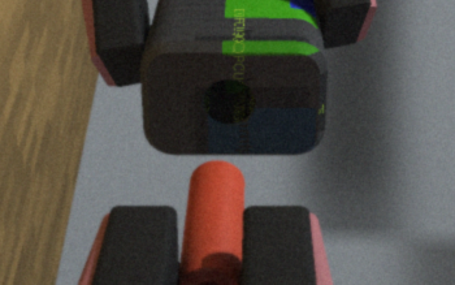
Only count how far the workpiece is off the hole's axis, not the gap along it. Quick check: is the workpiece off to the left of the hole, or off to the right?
It's off to the left.

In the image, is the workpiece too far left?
Yes

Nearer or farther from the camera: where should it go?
nearer

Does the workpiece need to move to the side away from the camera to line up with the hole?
No
